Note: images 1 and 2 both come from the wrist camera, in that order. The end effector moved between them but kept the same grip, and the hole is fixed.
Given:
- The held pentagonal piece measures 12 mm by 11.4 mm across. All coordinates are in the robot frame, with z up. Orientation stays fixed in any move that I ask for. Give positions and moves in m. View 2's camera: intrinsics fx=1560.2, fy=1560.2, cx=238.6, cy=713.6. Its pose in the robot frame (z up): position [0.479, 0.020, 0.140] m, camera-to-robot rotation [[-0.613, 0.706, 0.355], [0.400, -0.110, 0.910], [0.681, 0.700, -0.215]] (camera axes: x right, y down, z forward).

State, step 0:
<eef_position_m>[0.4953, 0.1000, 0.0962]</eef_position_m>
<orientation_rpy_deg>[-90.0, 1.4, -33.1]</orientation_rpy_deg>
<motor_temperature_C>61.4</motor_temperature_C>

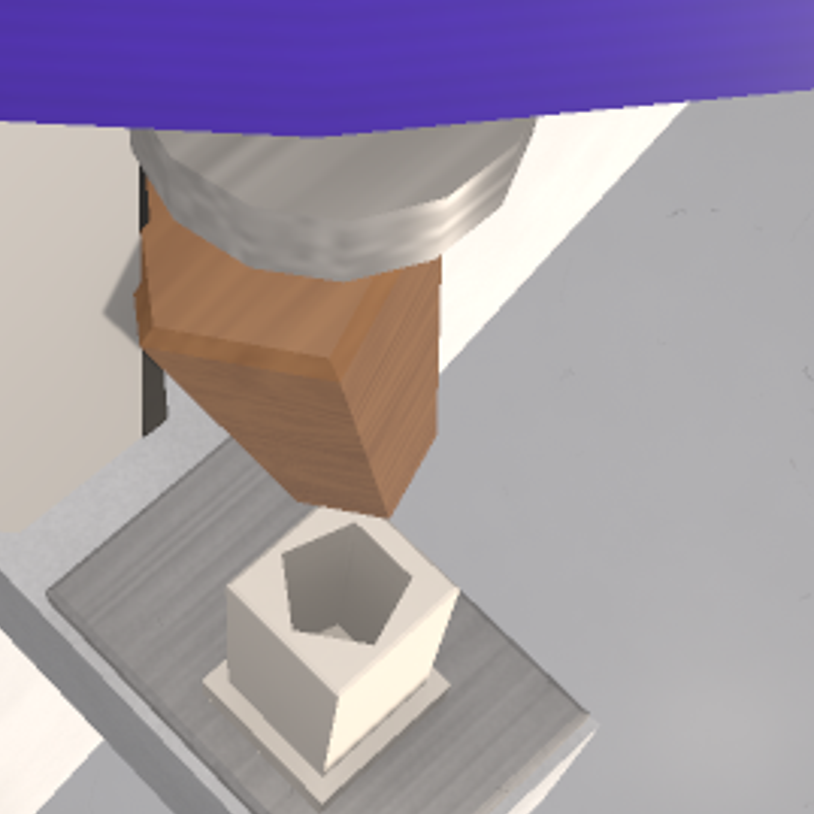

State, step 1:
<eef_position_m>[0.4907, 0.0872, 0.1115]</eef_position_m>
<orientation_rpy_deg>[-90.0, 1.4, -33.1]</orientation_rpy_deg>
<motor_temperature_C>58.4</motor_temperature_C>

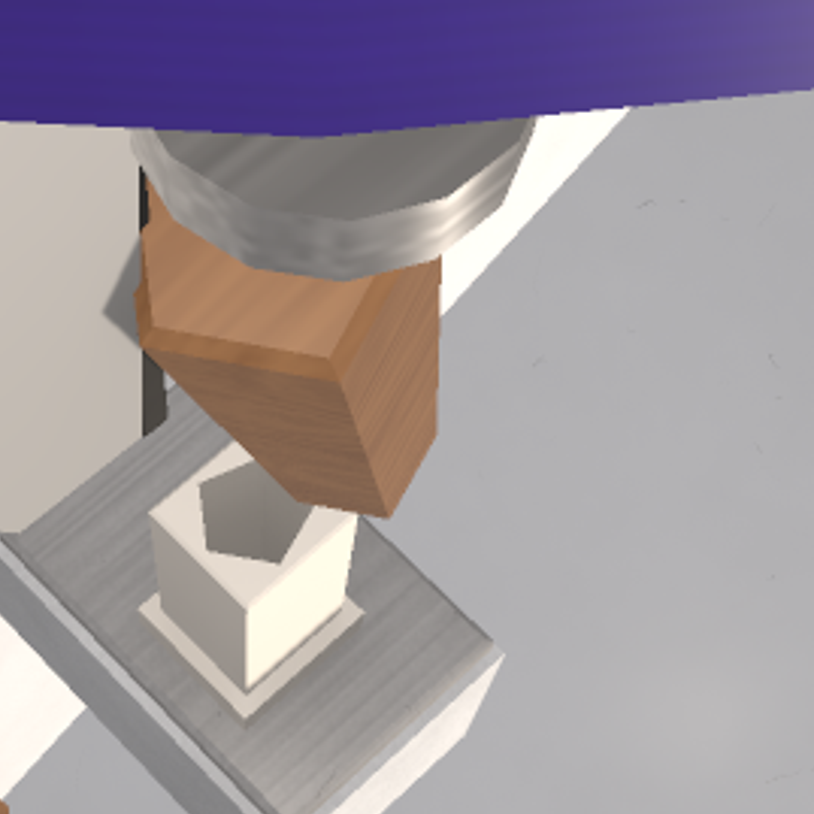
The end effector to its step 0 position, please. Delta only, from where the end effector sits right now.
[0.0046, 0.0128, -0.0153]
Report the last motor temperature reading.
58.4 C
